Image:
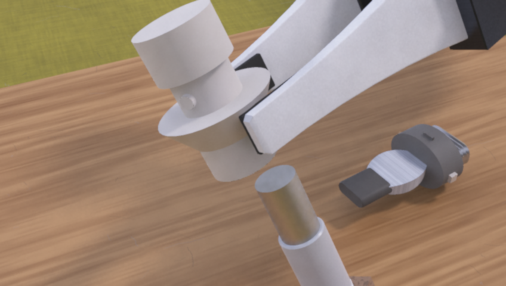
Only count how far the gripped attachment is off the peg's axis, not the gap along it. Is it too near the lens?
Yes

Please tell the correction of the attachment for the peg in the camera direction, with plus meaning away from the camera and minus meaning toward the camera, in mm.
+1.9 mm

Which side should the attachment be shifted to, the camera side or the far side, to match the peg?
The far side, 1.9 mm.

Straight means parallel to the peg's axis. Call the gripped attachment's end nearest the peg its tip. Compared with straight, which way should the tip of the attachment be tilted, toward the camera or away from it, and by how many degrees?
Away from the camera, 3.0°

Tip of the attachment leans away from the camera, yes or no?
No

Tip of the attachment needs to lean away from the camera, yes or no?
Yes

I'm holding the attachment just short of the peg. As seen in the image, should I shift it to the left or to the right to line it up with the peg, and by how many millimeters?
To the right, 6.3 mm

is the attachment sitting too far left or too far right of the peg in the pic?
too far left
